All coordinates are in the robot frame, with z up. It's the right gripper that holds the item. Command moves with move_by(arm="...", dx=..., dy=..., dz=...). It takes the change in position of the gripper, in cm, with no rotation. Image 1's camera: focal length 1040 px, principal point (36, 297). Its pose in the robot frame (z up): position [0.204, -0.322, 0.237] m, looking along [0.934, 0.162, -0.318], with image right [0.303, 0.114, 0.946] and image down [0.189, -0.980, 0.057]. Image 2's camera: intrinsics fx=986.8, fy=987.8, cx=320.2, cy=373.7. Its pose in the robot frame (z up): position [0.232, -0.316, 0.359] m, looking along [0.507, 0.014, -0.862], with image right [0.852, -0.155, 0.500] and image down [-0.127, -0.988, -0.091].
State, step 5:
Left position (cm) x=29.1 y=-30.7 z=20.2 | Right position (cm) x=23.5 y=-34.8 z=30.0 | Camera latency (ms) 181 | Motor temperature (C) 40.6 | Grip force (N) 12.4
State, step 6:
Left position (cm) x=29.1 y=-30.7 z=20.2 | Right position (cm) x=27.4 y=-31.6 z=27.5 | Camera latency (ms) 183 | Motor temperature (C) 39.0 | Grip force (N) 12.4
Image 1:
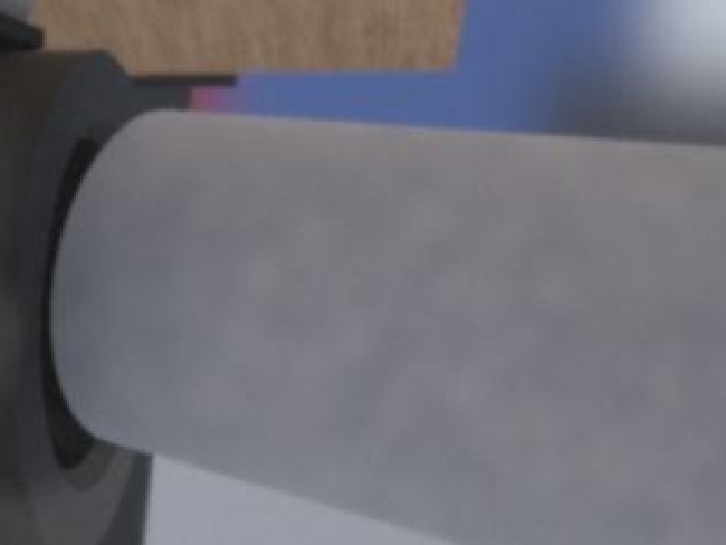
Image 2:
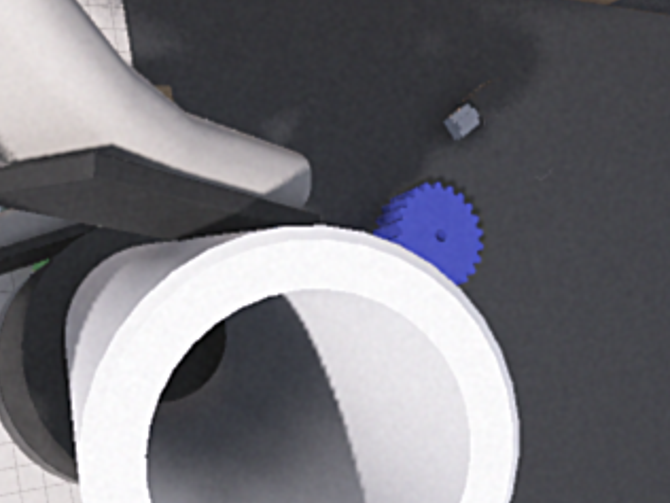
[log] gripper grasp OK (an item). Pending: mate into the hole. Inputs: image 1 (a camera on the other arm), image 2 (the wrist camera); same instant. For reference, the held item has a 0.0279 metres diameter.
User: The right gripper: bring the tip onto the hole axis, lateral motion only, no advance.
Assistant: move_by(arm="right", dx=0.2, dy=-0.2, dz=0.0)
